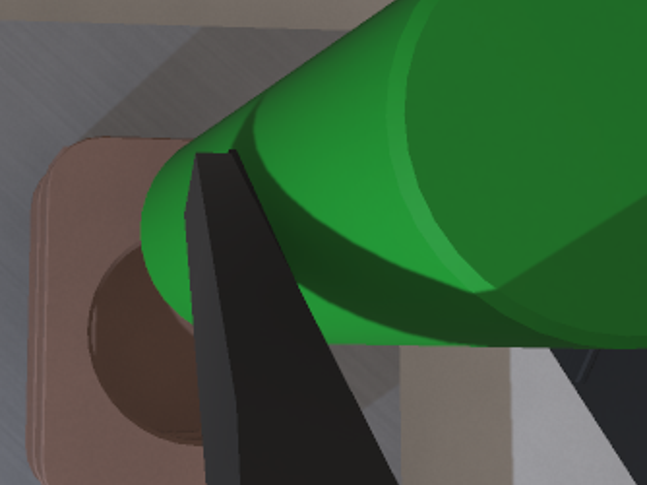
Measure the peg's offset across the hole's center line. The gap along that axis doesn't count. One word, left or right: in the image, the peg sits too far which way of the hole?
right
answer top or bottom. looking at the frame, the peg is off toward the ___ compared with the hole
top
